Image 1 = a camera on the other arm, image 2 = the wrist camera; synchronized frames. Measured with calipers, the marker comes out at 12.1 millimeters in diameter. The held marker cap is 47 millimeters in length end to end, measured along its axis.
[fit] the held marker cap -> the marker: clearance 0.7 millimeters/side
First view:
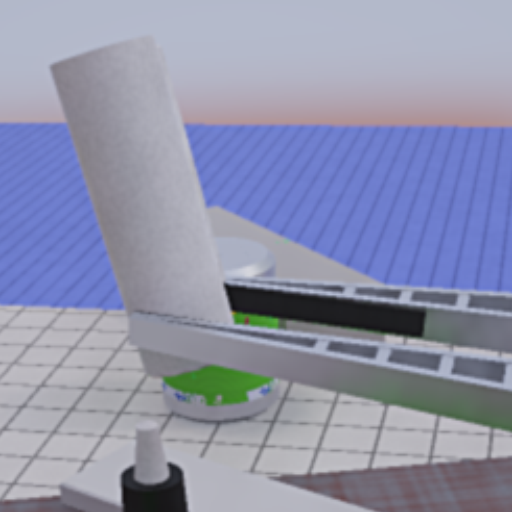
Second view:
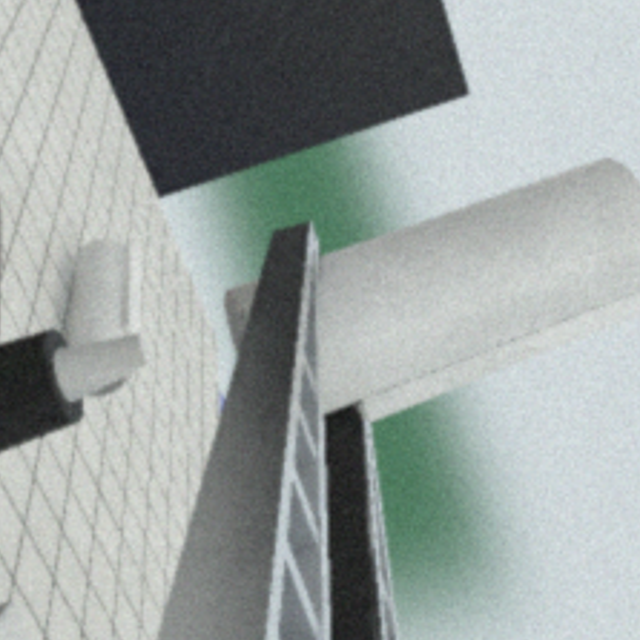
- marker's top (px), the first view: [146, 425]
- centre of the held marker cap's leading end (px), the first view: [193, 361]
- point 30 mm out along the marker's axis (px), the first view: [129, 246]
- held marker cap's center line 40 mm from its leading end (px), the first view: [115, 98]
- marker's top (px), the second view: [145, 348]
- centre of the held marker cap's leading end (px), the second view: [248, 361]
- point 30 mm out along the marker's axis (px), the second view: [400, 263]
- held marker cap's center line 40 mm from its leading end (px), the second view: [576, 240]
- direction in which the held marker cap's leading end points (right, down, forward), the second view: [-0.91, 0.29, -0.30]
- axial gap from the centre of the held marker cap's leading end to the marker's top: 11.6 mm
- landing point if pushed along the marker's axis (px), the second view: [143, 396]
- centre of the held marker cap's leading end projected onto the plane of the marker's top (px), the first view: [197, 427]
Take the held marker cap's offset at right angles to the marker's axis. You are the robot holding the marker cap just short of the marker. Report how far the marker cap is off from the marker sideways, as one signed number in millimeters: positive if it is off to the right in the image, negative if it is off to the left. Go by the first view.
+8.3 mm
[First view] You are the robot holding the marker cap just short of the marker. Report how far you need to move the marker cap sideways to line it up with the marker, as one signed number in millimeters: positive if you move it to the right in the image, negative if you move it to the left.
-8.3 mm
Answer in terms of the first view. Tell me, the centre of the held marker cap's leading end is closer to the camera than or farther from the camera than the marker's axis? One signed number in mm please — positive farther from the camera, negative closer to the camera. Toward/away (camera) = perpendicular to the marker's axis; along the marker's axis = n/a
-2.2
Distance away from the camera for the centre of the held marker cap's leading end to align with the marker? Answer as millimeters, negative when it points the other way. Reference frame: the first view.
2.2
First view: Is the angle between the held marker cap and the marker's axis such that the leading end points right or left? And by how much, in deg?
right, 12 degrees
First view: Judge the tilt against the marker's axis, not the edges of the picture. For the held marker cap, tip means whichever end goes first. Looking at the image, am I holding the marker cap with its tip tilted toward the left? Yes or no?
No
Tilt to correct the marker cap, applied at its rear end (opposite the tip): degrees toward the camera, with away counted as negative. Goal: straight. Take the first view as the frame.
12°
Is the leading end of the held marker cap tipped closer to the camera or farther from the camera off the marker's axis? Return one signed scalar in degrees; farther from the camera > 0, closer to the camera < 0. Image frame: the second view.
-17
